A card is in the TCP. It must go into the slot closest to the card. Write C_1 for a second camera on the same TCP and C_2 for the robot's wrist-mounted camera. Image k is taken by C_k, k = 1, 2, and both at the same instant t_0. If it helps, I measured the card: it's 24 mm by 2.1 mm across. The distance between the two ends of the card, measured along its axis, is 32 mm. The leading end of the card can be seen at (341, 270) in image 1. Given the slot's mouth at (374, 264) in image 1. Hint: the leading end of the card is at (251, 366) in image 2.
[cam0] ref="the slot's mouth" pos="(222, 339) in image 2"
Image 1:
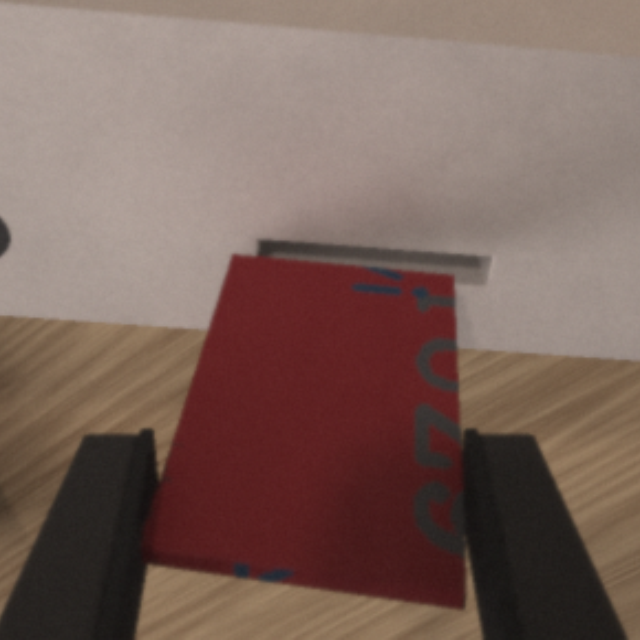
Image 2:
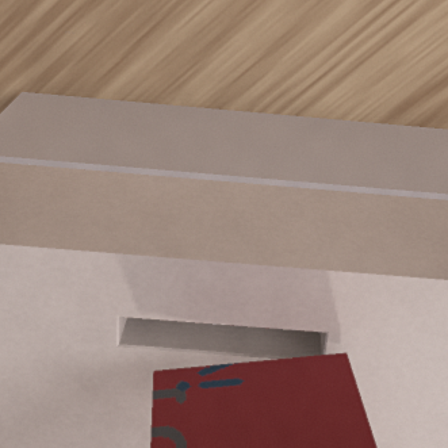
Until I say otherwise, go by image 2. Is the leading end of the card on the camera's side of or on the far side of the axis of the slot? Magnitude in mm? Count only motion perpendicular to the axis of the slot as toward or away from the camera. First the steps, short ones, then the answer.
Image 2: leading end at (251, 366), slot at (222, 339)
Image 1: leading end at (341, 270), slot at (374, 264)
Let g be the gap along the axis, d the offset away from image 2's camera, and s the offset to the right in image 2
s ≈ 4.0 mm
In image 2 it looks 2.9 mm out along the axis: 0.64 g + 0.77 d - 0.03 s = 2.9
In image 1 it looks 0.3 mm out along the axis: 0.68 g - 0.72 d - 0.15 s = 0.3
Solving: g = 2.9 mm, d = 1.5 mm
So: far side, 1.5 mm

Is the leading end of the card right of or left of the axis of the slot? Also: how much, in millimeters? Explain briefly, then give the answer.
Leading end at (251, 366), slot at (222, 339)
Gap along the axis ≈ 2.9 mm
Pushed straight in, it lands at (252, 351)
Its miss has a component of 31.3 px right
Scale that way ≈ 7.84 px/mm
Offset = 31.3 / 7.84 = 4.0 mm
So: right, 4.0 mm

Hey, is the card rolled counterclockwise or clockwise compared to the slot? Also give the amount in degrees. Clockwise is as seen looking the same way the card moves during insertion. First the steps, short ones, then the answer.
Across its leading end, its midline runs from (154, 376) to (346, 358)
Matched to the slot, that would run from (153, 368) to (345, 365)
So it's rolled about 5° counterclockwise
So: counterclockwise, 5°

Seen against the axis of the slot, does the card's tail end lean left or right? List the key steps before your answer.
Leading end at (251, 366)
10 mm back along its center line: (260, 430)
If it were straight, that would be at (248, 429)
The difference has a component of 12.0 px right
At about 8.96 px/mm, that's 12.0 / 8.96 = 1.3 mm
Its tail end leans asin(1.3 / 10) = 7° that way, so its leading end points left
So: right
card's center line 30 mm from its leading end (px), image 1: (302, 551)
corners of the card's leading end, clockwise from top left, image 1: (232, 252), (454, 273), (453, 288), (233, 267)
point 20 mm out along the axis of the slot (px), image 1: (390, 422)
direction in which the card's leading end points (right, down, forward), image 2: [-0.13, -0.39, 0.91]
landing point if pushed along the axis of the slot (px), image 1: (340, 251)
